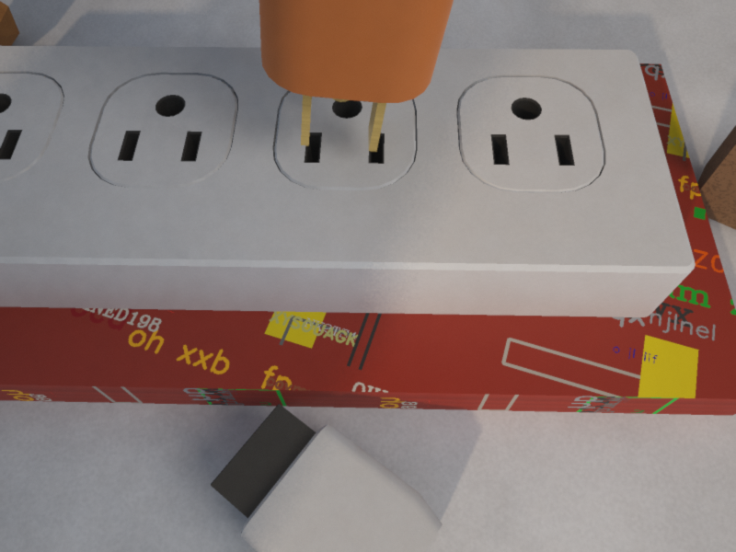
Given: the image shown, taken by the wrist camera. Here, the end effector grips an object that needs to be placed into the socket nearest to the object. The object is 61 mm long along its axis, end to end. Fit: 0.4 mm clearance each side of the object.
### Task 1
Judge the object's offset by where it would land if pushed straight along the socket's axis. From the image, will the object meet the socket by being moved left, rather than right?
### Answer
No
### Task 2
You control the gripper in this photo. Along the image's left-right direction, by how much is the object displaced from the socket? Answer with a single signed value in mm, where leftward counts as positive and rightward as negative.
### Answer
+1.1 mm
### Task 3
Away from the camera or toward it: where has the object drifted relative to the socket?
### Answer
Toward it
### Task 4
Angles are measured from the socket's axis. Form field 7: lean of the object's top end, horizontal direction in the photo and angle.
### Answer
Right, 8°
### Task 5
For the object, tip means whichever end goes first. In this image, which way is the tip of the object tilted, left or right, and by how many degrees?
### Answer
Left, 8 degrees
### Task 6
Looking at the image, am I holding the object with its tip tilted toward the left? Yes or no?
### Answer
Yes
